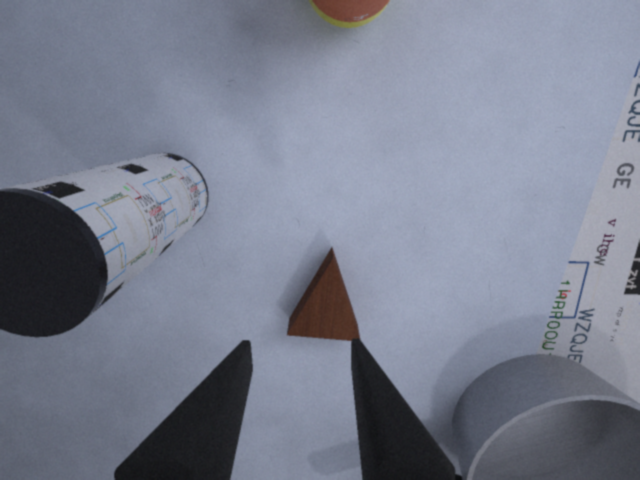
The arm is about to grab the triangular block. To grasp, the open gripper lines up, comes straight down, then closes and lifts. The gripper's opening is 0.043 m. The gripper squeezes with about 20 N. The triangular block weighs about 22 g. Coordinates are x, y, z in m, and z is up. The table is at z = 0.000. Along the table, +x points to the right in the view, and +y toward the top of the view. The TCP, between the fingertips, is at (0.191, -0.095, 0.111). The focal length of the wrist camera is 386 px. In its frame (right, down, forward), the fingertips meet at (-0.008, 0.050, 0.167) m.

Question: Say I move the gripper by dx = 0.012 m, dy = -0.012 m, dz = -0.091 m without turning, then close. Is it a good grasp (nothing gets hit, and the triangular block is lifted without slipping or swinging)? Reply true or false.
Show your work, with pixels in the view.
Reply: Open fingertips: (294, 290) and (358, 289)
Their height above the table: 0.020 m
Way in: clear.
The fingers overlap it by 0.004 m from their tips.
Width at the pads: 0.027 m
Once gripped, the pads press on it about 25° from head-on.
Weight: about 22 g
Center of mass: (326, 304), 0.014 m horizontally from the middle of where it's gripped
The pads can hold that.
Answer: true

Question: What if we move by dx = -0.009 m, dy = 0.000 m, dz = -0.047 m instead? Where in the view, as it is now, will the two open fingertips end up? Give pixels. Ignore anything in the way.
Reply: (250, 305) and (328, 303)

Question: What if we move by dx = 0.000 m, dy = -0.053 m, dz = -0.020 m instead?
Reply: (263, 420) and (345, 419)

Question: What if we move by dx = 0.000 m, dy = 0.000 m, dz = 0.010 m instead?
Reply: (247, 370) and (352, 368)

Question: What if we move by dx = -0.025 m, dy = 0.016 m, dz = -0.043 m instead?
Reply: (216, 280) and (298, 279)
